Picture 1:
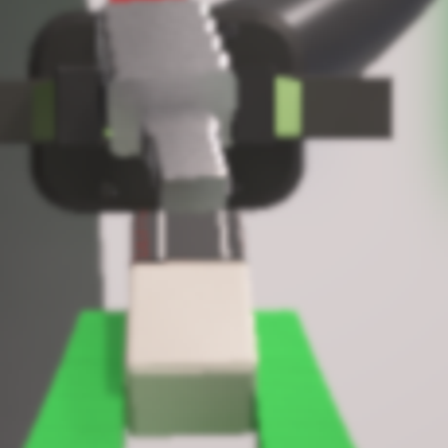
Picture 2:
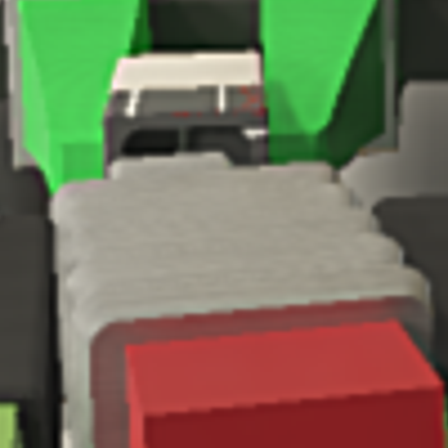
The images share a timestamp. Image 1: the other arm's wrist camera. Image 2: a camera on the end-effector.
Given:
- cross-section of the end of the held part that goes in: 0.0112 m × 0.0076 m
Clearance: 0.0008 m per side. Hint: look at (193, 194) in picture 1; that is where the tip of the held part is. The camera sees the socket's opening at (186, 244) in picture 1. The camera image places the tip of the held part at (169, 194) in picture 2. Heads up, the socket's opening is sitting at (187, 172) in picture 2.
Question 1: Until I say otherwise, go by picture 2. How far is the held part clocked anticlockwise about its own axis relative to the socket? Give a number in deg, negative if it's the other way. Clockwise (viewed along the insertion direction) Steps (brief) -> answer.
Across its leading end, its midline runs from (112, 199) to (226, 190)
Matched to the socket, that would run from (112, 199) to (226, 190)
So it's rolled about 0°
Answer: 0
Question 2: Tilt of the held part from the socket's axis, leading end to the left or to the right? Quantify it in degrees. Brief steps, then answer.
Leading end at (169, 194)
50 mm back along its center line: (243, 370)
If it were straight, that would be at (150, 374)
The difference has a component of 93.4 px to the right
At about 14.98 px/mm, that's 93.4 / 14.98 = 6.2 mm
Its back end leans asin(6.2 / 50) = 7° that way, so its leading end points to the left
Answer: 7 degrees left
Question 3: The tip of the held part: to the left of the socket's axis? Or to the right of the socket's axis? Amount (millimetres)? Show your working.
Leading end at (169, 194), socket at (187, 172)
Gap along the axis ≈ 12.0 mm
Pushed straight in, it lands at (172, 165)
Its miss has a component of 14.3 px to the left
Scale that way ≈ 10.09 px/mm
Offset = 14.3 / 10.09 = 1.4 mm
Answer: 1.4 mm left
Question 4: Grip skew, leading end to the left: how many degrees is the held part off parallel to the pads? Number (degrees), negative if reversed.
7
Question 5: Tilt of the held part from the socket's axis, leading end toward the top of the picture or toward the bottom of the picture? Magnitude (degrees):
0 degrees
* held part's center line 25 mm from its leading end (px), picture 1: (173, 116)
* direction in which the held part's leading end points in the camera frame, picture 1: [0.16, 0.48, -0.86]
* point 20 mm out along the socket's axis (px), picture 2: (183, 223)
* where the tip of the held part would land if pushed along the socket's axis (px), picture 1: (195, 240)
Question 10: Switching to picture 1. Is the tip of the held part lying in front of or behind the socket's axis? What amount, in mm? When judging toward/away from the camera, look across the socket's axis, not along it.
0.7 mm in front
